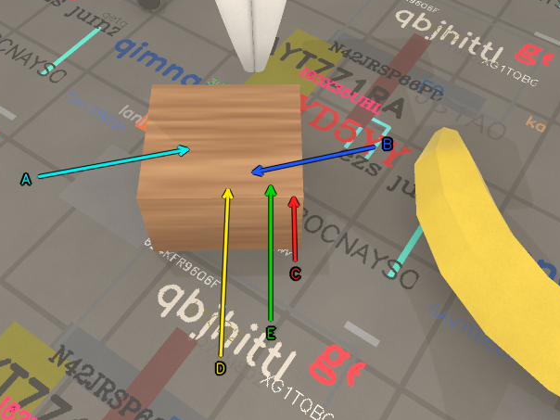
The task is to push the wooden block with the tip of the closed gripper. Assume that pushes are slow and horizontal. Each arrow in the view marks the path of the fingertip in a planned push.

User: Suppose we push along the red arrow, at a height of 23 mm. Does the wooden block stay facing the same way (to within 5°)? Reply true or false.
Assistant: false
